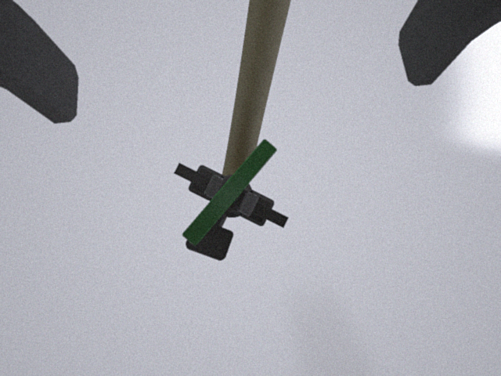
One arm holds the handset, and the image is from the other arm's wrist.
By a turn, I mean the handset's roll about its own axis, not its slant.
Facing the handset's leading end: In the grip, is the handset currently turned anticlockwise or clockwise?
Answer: Clockwise

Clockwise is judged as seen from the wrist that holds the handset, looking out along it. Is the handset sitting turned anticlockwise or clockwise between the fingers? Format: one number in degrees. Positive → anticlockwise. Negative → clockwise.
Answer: +14
